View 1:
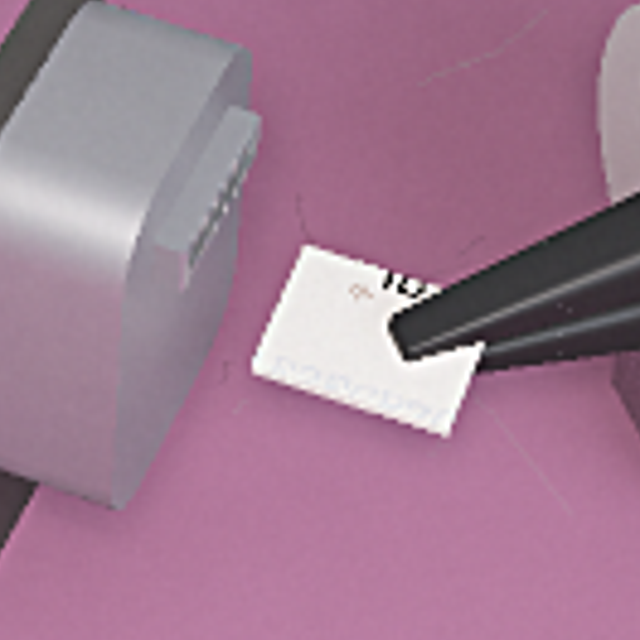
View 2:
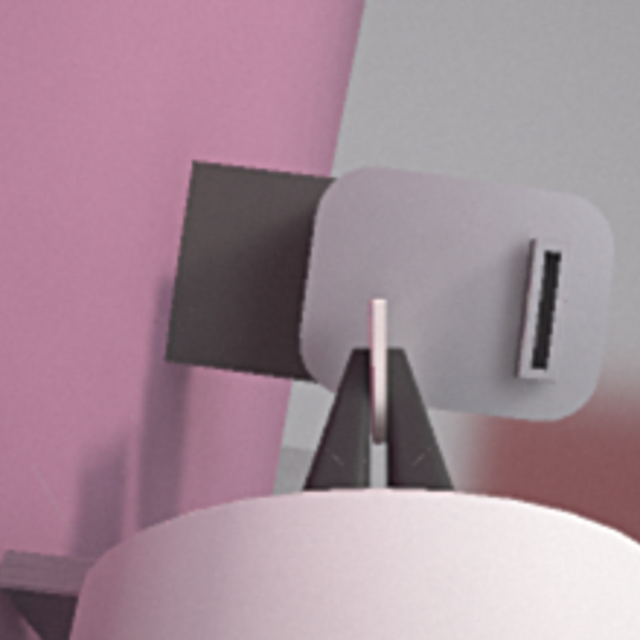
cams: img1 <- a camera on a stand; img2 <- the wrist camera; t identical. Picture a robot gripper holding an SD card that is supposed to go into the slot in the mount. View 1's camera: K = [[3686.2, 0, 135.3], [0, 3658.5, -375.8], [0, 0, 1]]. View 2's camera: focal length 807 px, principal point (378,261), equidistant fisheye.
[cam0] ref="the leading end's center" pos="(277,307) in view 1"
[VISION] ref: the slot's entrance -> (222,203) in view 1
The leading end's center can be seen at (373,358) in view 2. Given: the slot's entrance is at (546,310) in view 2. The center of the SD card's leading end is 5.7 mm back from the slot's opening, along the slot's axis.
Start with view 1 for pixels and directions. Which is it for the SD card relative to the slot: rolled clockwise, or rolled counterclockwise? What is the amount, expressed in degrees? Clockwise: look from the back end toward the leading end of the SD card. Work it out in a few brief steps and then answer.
Across its leading end, its midline runs from (250,368) to (304,248)
Matched to the slot, that would run from (250,362) to (304,255)
So it's rolled about 8° counterclockwise
Answer: 8° counterclockwise

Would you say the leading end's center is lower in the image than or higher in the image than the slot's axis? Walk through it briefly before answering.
Leading end at (277,307), slot at (222,203)
Gap along the axis ≈ 5.7 mm
Pushed straight in, it lands at (244,296)
Its miss has a component of 81.4 px toward the bottom of the picture
Scale that way ≈ 6.6 px/mm
Offset = 81.4 / 6.6 = 12.3 mm
Answer: Lower

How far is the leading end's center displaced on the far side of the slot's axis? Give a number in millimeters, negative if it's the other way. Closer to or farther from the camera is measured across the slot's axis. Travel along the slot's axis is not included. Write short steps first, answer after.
View 1: leading end at (277,307), slot at (222,203)
View 2: leading end at (373,358), slot at (546,310)
Let g be the gap along the axis, d the offset away from view 1's camera, and s the offset downward in view 1
s ≈ 12.3 mm
In view 1 it looks 13.3 mm out along the axis: 0.98 g + 0.21 d = 13.3
In view 2 it looks -34.9 mm out along the axis: 0.23 g - 0.81 d - 0.54 s = -34.9
Solving: g = 5.7 mm, d = 36.5 mm
Answer: 36.5
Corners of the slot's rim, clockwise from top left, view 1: (254,137), (253,154), (189,271), (190,253)
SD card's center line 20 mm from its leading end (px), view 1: (398,346)
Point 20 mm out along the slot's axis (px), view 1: (349,245)
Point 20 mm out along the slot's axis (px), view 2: (570,310)
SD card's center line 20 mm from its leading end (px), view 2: (377,366)
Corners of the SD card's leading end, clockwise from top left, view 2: (368,299), (378,299), (378,416), (368,416)
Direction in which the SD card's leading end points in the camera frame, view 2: [-0.04, 0.05, 1.00]
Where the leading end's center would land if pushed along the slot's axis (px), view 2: (372,356)

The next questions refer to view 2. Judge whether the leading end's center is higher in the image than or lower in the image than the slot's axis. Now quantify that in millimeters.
9.7 mm lower

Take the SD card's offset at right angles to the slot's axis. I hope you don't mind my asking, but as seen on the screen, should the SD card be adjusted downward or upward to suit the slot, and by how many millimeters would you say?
Upward, 9.7 mm
